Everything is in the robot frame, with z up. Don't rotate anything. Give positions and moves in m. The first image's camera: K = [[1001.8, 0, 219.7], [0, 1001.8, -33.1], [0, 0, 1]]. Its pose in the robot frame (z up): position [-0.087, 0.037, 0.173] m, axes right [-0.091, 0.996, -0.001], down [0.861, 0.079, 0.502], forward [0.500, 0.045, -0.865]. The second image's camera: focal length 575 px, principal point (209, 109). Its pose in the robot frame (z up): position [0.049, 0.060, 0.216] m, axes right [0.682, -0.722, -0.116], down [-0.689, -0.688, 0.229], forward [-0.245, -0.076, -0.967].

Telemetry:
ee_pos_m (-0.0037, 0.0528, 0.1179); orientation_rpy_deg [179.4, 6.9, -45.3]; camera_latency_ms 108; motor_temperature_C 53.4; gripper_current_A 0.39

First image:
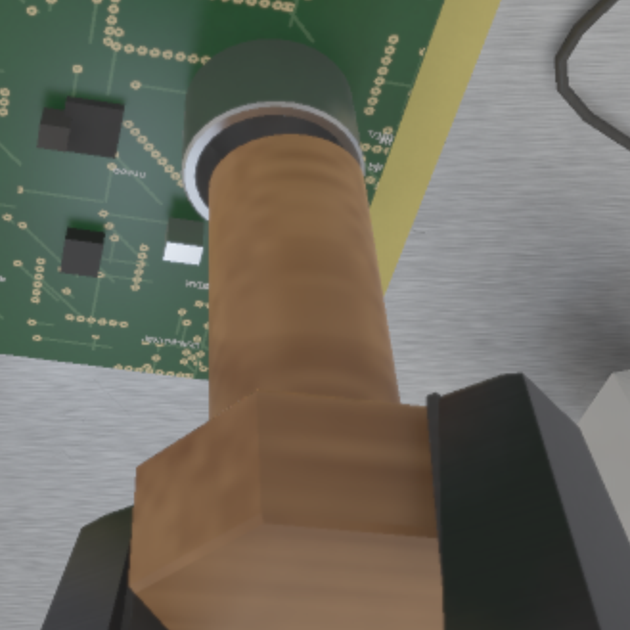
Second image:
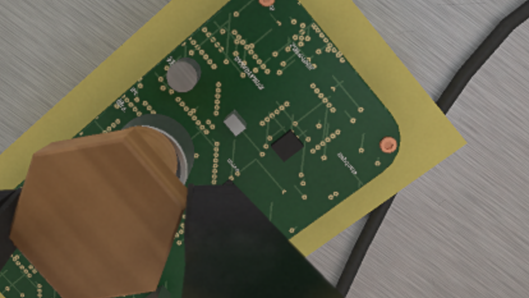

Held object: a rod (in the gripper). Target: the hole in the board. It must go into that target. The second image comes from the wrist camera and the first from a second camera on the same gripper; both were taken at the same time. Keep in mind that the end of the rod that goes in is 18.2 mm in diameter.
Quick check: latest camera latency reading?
108 ms

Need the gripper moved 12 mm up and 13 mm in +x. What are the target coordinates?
(0.0093, 0.0528, 0.1299)
